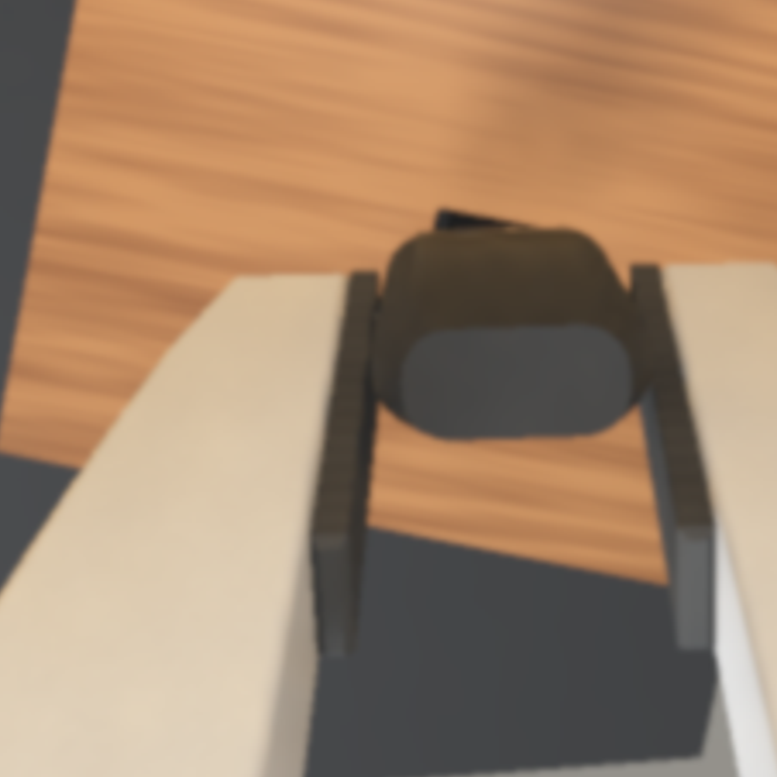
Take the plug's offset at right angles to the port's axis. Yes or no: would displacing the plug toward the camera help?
No
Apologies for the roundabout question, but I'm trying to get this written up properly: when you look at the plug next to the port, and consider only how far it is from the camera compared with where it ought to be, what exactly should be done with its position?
Move it farther from the camera
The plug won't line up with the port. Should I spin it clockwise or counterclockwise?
Spin it 13.1° clockwise.
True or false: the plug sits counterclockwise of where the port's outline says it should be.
True.
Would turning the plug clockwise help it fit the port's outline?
Yes.
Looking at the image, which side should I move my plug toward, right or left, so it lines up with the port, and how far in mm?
Right, 1.2 mm
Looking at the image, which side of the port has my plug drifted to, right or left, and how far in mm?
Left, 1.2 mm
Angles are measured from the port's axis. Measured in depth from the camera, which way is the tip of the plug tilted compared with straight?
Away from the camera
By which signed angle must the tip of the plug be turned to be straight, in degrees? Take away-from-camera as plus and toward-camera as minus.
-7.2°
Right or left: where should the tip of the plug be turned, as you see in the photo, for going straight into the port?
right
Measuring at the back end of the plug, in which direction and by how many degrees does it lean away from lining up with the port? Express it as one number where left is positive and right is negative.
-1.5°
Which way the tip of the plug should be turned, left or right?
It should be turned to the right.
